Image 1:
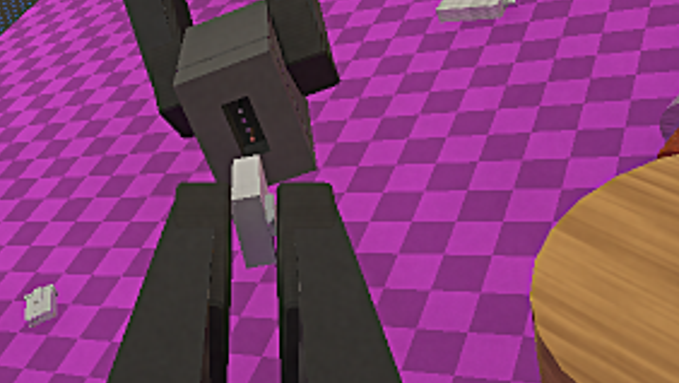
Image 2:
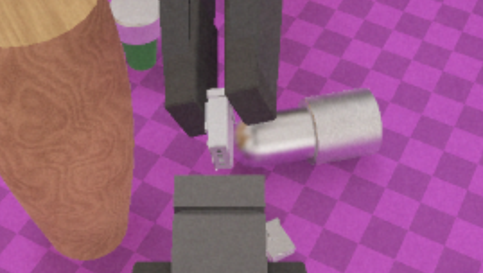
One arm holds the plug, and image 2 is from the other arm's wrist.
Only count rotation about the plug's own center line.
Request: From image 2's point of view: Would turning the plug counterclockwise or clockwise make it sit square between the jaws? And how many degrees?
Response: Counterclockwise, 13 deg
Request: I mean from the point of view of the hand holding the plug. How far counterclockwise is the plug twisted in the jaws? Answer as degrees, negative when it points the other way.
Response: 13
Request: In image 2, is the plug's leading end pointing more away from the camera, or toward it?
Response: Toward
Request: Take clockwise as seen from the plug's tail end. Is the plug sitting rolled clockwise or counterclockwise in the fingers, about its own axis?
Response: Counterclockwise
